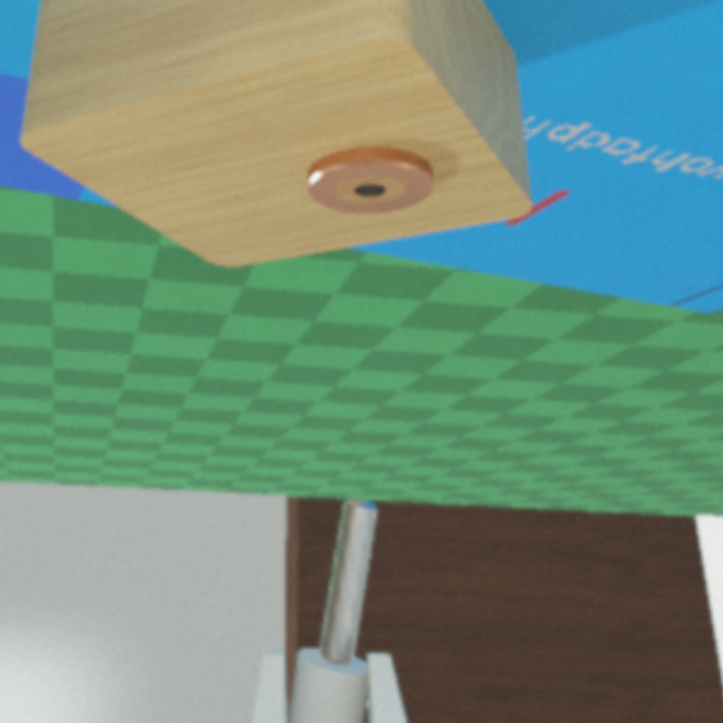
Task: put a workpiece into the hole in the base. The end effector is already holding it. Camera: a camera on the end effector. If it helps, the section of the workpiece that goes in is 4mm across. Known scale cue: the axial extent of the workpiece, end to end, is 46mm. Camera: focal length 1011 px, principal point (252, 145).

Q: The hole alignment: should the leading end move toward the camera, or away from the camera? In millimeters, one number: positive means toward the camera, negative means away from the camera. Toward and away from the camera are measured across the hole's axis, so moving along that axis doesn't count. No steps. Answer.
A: -5.9
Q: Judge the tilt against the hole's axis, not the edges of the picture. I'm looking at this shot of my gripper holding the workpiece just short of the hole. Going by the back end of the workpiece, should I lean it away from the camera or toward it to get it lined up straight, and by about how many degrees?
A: Toward the camera, 14°
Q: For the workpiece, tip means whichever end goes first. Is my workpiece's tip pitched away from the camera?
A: No.
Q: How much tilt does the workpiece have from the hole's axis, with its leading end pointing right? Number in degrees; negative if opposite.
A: 11
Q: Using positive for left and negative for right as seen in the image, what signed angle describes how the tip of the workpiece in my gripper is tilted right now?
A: -11°
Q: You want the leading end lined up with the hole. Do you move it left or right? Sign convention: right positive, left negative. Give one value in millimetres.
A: 2.3
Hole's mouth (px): (370, 190)
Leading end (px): (361, 500)
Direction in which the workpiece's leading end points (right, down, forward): [0.19, -0.96, 0.20]
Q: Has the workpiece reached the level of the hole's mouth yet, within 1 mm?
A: No
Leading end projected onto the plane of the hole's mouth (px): (353, 173)
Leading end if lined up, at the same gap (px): (380, 507)
